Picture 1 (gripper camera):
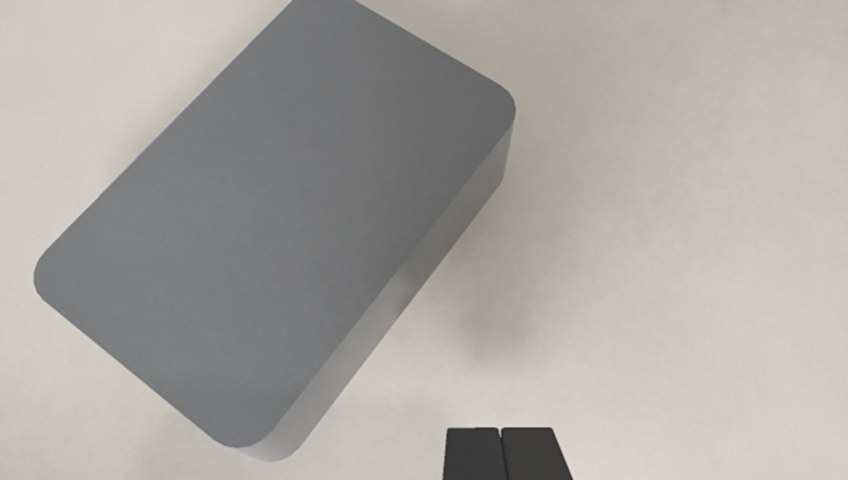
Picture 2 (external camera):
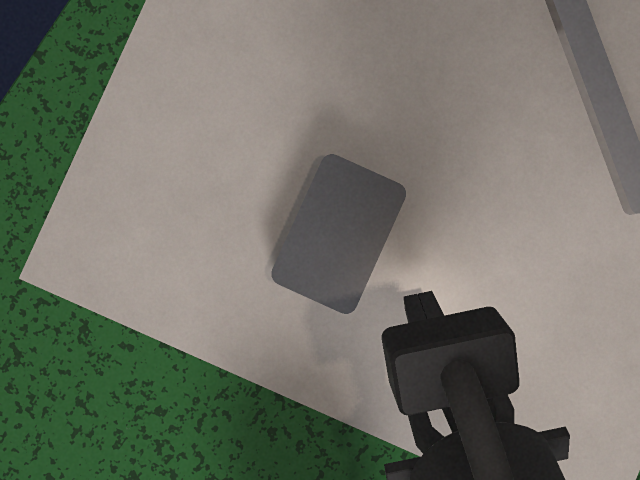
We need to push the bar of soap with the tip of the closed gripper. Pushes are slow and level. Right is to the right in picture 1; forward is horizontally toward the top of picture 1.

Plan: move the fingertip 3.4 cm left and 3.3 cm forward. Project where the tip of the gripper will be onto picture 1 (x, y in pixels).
(307, 270)

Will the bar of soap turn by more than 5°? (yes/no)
yes
